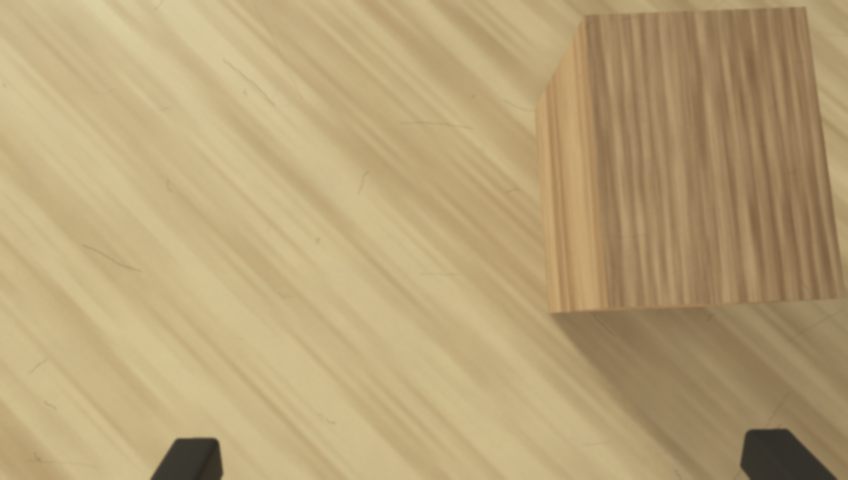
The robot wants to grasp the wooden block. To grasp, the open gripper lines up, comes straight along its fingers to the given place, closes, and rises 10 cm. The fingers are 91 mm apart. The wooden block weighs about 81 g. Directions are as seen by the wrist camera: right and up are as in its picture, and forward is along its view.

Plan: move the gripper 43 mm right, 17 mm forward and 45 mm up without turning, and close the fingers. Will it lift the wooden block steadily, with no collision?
Yes.
